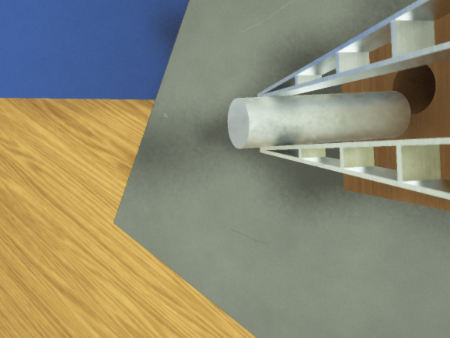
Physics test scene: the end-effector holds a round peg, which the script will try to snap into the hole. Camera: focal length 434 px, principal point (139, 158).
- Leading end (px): (391, 114)
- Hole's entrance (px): (412, 87)
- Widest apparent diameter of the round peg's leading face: 47 px
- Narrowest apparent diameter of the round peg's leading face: 36 px
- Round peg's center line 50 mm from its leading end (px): (288, 120)
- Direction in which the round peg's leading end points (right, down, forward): [0.98, -0.07, 0.20]
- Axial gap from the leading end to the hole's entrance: 10.6 mm
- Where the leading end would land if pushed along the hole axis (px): (412, 113)
